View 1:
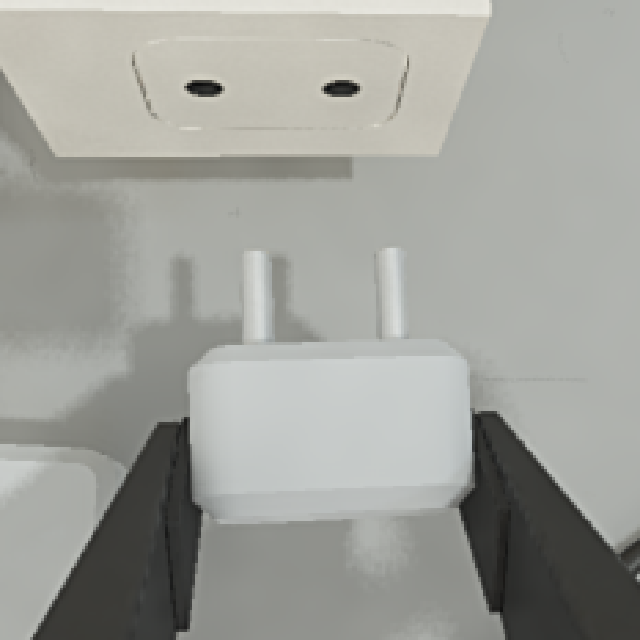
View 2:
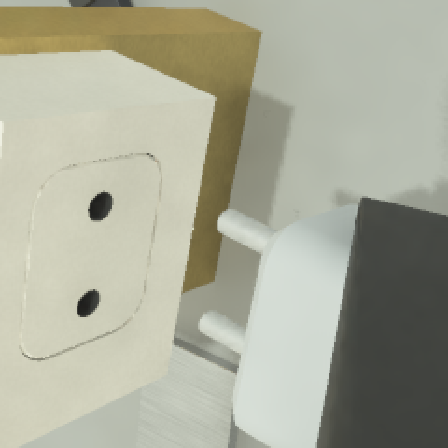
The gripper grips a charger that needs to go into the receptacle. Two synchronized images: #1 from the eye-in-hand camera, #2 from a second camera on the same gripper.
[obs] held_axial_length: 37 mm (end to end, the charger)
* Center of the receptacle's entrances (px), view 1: (273, 88)
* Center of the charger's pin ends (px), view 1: (322, 251)
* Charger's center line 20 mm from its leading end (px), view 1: (328, 390)
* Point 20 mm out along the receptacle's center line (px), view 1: (278, 228)
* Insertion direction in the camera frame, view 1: [-0.04, -0.99, 0.11]
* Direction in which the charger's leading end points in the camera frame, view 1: [-0.05, -0.99, 0.13]
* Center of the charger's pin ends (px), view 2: (214, 271)
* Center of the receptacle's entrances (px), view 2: (94, 256)
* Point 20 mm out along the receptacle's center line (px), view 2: (182, 304)
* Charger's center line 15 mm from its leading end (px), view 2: (285, 308)
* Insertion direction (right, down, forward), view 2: [-0.86, -0.42, 0.30]
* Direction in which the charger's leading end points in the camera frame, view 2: [-0.85, -0.42, 0.33]
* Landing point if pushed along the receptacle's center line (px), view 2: (116, 219)
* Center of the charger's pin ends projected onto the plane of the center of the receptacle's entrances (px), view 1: (317, 101)
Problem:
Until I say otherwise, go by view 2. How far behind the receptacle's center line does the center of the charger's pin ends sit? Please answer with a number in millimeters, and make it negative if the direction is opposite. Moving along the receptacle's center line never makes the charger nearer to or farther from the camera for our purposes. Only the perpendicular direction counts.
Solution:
0.2
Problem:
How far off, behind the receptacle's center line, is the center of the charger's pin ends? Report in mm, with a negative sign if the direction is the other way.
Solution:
0.2
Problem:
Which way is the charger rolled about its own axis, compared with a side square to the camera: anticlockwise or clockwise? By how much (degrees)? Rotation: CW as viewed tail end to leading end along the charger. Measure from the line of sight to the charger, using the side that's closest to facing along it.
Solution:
31.3° anticlockwise
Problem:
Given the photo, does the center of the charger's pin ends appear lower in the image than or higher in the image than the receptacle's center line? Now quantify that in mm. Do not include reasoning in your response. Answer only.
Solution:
7.4 mm higher
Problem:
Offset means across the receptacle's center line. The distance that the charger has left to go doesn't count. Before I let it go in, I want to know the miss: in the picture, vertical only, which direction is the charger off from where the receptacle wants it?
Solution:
Up
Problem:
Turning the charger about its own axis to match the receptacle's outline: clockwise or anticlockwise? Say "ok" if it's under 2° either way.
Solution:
ok
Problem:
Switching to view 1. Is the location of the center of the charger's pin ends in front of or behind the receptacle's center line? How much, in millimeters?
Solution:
4.2 mm behind
